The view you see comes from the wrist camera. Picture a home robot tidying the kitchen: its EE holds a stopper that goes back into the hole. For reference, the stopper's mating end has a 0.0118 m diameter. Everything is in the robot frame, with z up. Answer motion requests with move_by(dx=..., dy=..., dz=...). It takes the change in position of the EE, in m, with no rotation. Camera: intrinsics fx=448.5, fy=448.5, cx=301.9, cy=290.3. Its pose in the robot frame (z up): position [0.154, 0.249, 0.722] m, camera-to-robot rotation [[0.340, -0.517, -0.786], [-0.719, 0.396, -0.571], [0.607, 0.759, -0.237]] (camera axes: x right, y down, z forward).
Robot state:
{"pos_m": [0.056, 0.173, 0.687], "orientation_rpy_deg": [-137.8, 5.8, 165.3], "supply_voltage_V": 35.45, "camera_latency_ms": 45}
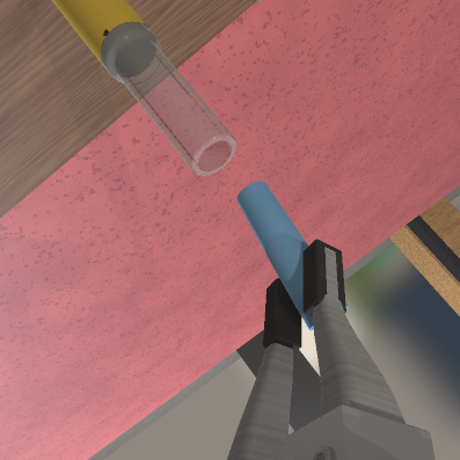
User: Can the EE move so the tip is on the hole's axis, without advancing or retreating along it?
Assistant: move_by(dx=-0.002, dy=0.001, dz=0.000)
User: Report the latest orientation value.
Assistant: [-137.8, 5.8, 165.3]
